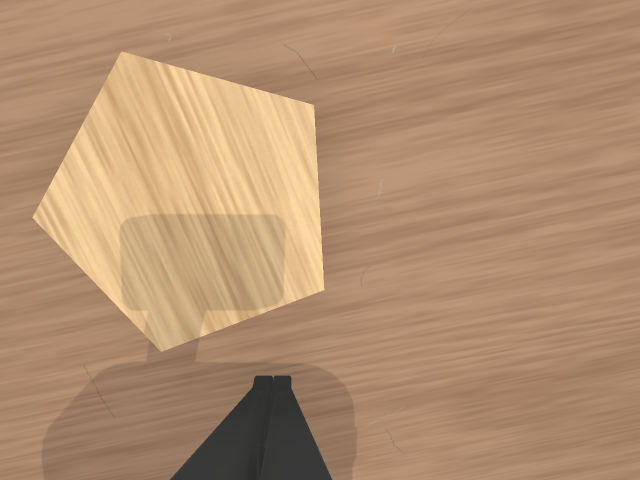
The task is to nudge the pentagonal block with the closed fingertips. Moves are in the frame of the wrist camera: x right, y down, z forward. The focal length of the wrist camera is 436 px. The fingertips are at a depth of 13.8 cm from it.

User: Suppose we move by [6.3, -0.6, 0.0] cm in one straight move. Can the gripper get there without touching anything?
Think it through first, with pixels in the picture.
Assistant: Path of the gripper's tip: [273, 393] to [472, 374]
Height above the table: 0.7 cm to 0.7 cm
Nothing is in the way.
Answer: Yes

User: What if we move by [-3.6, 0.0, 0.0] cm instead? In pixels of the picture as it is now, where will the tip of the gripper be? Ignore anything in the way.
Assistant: [159, 393]
